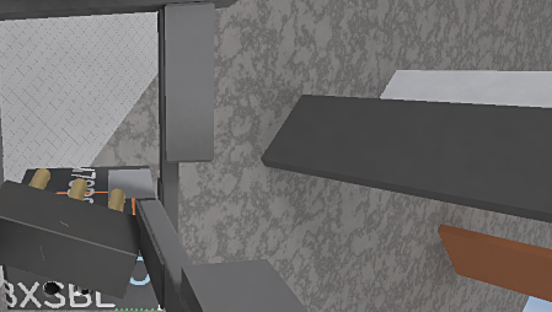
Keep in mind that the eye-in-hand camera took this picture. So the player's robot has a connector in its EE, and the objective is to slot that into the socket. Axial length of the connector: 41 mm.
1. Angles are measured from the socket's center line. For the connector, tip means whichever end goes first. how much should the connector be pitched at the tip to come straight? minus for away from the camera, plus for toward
-2°
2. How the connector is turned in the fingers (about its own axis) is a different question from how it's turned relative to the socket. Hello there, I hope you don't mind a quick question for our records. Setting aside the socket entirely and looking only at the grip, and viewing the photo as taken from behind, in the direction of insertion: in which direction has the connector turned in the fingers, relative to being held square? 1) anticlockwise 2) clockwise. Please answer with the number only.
2
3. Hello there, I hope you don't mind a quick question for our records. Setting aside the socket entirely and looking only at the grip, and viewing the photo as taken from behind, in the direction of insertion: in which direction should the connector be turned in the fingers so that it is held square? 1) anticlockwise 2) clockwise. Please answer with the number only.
1
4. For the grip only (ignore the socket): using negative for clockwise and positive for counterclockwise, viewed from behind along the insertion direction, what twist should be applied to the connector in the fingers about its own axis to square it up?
16°
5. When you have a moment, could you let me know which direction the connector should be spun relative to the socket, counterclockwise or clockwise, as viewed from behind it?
Counterclockwise
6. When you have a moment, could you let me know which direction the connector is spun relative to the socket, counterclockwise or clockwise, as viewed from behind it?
Clockwise
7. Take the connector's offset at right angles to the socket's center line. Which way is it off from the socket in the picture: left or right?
Left
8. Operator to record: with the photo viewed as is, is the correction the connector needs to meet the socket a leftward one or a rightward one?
Rightward
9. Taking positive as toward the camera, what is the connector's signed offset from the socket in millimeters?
+45.2 mm
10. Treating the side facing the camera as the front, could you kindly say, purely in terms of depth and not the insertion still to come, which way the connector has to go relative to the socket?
Toward the back
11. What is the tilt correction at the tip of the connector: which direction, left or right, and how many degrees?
Left, 5°
